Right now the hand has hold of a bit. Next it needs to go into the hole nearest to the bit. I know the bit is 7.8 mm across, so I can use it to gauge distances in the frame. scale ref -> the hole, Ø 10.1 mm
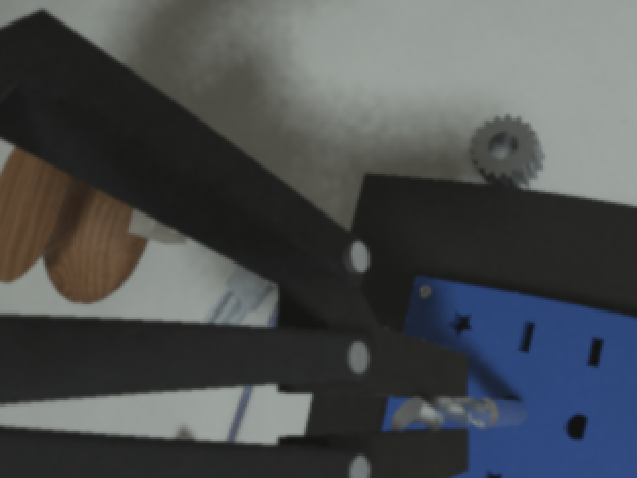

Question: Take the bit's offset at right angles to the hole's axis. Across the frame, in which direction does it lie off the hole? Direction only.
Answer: right
